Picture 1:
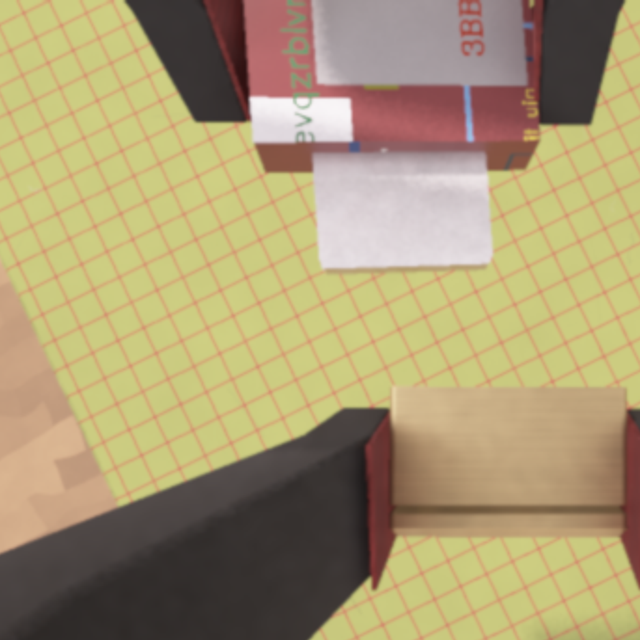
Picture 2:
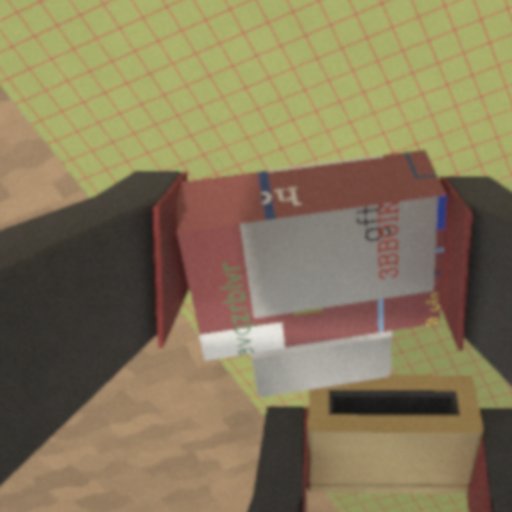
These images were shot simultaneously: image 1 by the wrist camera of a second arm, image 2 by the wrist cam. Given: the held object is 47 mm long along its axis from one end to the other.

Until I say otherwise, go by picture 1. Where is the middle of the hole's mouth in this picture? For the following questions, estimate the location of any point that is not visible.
[508, 391]

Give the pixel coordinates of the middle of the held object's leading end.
[407, 269]

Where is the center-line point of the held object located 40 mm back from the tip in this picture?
[390, 18]

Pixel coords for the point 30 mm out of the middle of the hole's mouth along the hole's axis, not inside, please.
[509, 214]

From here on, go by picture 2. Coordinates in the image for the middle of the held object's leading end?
[323, 378]

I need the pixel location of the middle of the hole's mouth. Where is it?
[393, 402]

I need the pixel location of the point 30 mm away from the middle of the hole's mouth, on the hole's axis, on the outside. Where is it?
[404, 306]

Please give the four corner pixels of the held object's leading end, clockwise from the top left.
[259, 379], [383, 359], [387, 376], [261, 397]

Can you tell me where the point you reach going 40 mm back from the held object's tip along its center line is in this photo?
[311, 223]

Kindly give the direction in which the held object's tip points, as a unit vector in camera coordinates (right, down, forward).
[0.04, 0.78, 0.62]

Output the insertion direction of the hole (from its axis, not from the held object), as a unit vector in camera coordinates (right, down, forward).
[-0.03, 0.79, 0.61]

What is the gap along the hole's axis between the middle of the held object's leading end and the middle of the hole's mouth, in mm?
18.5 mm

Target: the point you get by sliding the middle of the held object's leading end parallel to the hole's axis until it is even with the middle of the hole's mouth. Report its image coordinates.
[321, 435]

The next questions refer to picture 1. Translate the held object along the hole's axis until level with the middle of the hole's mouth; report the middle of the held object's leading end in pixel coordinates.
[407, 385]

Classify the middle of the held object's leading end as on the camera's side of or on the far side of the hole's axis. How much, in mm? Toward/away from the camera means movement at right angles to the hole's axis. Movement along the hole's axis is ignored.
Camera's side, 7.9 mm

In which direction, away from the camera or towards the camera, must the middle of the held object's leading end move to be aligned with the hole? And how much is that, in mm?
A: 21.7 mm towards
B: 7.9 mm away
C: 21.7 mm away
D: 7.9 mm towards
B

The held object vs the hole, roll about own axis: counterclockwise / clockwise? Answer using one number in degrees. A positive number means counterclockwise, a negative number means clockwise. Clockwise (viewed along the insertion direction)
9

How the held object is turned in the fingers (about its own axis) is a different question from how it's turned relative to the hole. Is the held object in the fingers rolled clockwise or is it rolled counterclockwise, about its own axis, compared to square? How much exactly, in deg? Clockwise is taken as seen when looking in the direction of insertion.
Counterclockwise, 9°

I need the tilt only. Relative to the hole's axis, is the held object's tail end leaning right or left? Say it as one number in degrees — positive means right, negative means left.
-4

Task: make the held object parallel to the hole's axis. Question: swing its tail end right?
Yes

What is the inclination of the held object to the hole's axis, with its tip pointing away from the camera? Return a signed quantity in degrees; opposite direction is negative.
0

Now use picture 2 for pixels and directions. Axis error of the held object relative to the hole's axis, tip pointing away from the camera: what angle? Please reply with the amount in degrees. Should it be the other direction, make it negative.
1
